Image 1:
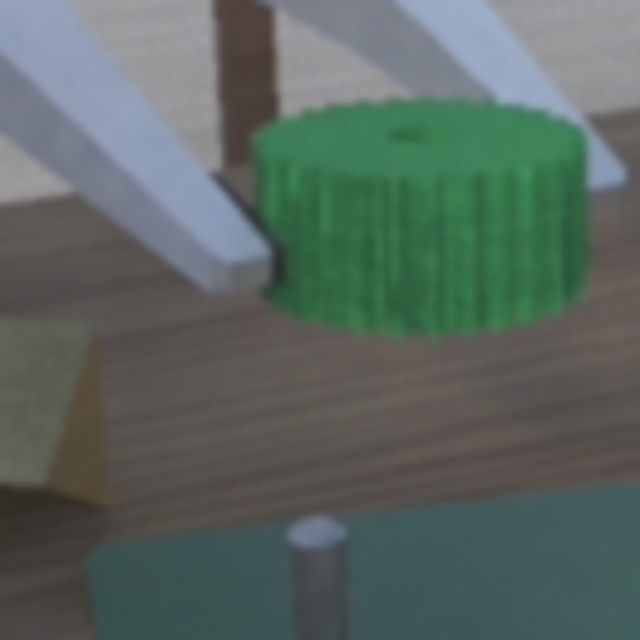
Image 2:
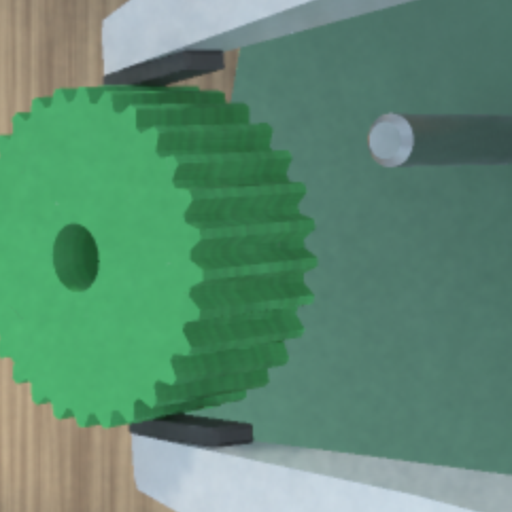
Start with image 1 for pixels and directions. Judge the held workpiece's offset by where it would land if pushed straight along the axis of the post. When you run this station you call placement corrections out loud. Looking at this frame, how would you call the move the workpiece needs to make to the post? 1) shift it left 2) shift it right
1
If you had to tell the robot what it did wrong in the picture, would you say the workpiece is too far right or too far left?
I'd say it's too far right.
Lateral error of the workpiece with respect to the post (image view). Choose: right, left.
Right
